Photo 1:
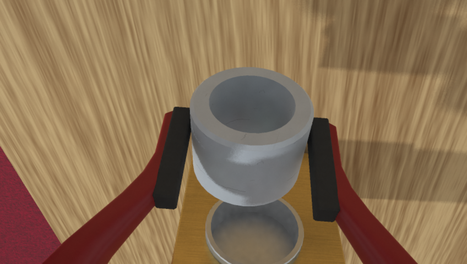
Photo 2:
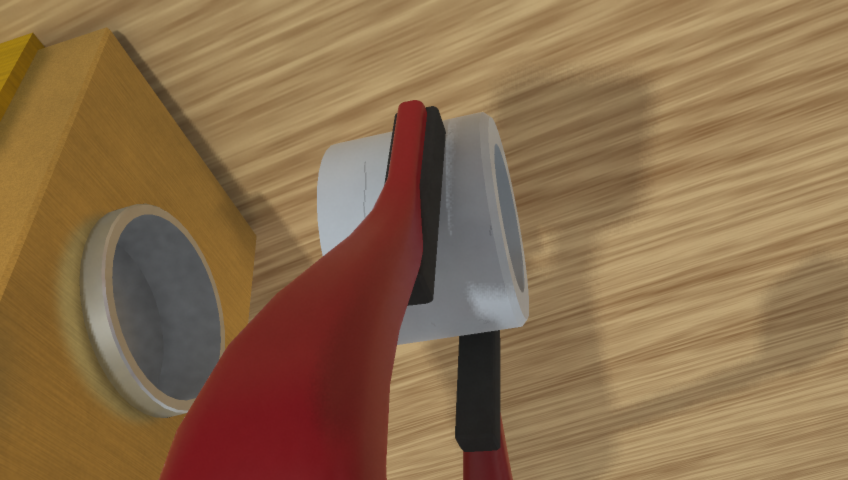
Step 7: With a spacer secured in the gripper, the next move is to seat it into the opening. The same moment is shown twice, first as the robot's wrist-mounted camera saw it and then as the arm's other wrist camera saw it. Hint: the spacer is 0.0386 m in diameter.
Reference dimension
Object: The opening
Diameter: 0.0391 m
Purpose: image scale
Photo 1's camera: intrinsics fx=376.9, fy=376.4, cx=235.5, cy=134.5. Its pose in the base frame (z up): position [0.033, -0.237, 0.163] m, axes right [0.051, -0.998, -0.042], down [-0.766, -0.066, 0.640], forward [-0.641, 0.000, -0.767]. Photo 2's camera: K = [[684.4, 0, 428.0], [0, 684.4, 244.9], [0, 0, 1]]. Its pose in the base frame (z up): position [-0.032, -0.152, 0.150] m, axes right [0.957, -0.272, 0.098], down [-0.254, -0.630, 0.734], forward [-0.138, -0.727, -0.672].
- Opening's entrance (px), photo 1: (254, 225)
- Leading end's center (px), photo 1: (246, 161)
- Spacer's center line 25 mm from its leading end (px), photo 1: (251, 110)
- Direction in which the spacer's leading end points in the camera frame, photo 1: [-0.04, 0.69, 0.72]
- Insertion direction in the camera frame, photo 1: [-0.05, 0.77, 0.64]
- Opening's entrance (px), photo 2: (173, 305)
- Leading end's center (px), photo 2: (358, 245)
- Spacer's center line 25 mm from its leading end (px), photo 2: (490, 221)
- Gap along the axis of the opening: 42.9 mm
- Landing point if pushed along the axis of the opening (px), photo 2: (152, 301)
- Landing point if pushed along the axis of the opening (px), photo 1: (239, 231)

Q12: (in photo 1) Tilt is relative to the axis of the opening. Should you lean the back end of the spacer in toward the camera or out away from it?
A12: away

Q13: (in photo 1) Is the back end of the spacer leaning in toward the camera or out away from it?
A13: toward

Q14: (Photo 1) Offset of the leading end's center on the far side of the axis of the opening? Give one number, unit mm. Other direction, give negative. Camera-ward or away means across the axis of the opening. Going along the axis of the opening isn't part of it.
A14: -4.2

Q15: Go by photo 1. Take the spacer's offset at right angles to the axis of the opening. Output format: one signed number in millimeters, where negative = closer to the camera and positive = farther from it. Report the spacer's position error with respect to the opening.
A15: -4.2

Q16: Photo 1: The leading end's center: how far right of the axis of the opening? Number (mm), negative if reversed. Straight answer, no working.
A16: -6.3

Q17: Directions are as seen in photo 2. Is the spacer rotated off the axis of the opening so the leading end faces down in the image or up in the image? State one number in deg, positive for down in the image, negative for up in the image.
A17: -5
